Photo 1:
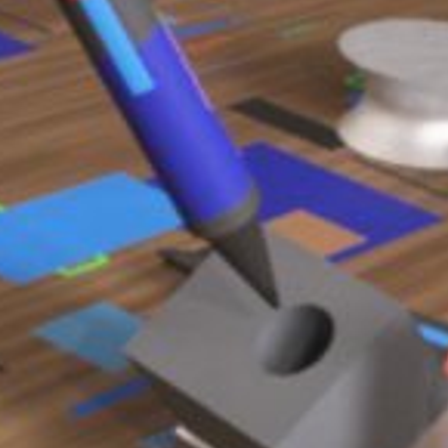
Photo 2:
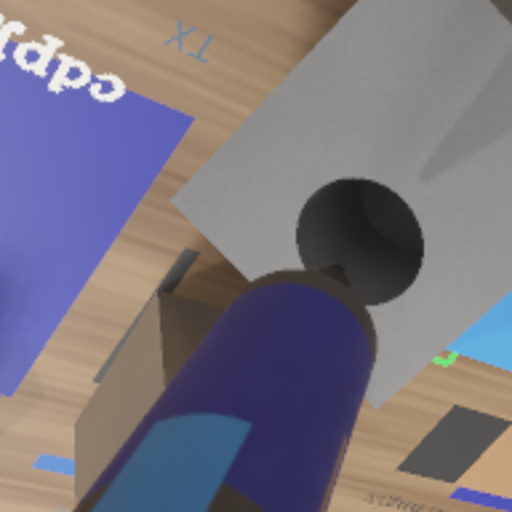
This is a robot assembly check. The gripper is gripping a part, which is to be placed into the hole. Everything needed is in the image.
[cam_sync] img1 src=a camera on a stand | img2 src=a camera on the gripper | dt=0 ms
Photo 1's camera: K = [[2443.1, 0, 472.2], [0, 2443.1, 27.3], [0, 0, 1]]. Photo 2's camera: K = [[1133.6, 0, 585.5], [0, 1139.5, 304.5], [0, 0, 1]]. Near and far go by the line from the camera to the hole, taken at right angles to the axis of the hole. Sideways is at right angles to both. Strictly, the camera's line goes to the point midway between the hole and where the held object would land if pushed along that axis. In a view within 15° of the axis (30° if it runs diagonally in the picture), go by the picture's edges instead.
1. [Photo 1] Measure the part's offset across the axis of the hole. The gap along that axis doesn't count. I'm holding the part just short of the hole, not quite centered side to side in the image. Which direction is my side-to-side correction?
Leftward.
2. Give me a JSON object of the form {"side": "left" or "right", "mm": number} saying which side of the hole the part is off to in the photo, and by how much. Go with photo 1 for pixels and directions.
{"side": "right", "mm": 1}
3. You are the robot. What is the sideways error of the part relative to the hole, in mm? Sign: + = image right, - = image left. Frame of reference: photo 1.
+1 mm
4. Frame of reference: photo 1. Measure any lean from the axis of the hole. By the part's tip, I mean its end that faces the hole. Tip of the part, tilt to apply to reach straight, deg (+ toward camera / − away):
-10°
